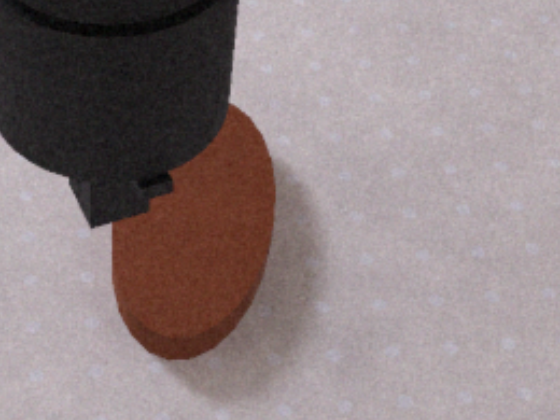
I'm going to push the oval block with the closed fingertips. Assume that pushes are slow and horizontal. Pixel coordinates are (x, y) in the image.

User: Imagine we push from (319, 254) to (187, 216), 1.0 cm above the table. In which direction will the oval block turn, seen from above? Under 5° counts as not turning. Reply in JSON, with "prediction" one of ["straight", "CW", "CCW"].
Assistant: {"prediction": "straight"}
